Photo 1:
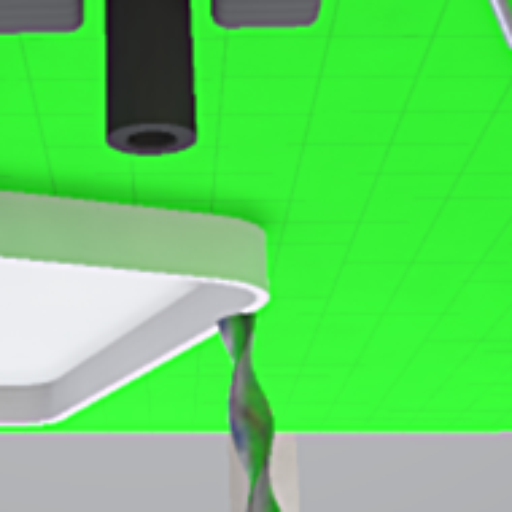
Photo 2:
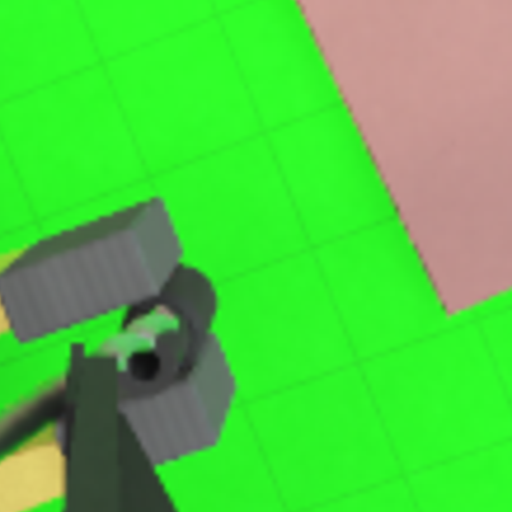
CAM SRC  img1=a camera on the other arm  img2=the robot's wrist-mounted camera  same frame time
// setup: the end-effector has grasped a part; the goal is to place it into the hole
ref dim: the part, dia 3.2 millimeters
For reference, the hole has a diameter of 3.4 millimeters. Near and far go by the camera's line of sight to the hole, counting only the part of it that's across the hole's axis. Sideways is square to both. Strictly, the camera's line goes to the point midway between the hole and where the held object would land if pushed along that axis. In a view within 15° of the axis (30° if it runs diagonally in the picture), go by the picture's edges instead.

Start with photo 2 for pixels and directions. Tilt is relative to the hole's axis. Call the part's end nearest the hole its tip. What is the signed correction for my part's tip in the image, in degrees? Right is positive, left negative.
-9°
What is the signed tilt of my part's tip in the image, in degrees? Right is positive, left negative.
9°
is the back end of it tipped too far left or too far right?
left
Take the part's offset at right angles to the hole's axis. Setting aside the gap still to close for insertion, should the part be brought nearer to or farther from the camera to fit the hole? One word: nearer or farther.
farther
